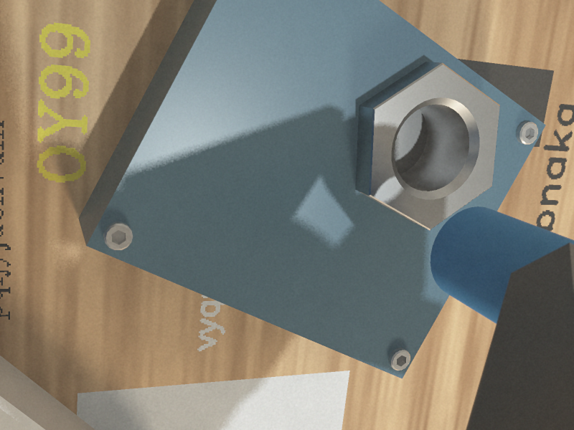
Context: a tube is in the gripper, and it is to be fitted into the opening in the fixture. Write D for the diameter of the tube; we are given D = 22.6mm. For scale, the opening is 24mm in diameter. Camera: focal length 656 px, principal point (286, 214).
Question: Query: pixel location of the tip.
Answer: (471, 252)
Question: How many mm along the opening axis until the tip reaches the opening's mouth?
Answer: 27 mm
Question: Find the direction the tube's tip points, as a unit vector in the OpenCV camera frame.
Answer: [-0.36, -0.25, 0.90]
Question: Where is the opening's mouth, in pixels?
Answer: (436, 149)
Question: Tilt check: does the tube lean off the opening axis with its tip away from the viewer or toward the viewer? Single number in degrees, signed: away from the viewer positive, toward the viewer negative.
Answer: 0
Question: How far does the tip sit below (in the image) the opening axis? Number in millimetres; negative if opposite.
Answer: 21
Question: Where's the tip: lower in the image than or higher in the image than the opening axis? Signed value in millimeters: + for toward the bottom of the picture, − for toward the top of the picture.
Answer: 21
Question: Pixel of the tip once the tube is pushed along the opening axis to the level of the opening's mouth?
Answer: (410, 222)
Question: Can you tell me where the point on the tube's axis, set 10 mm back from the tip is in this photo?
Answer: (498, 266)
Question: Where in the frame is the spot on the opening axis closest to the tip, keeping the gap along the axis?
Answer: (503, 168)
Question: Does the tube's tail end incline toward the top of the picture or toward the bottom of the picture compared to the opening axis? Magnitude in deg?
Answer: 0 degrees
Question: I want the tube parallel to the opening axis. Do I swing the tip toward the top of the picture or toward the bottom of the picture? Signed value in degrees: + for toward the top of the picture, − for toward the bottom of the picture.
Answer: 0
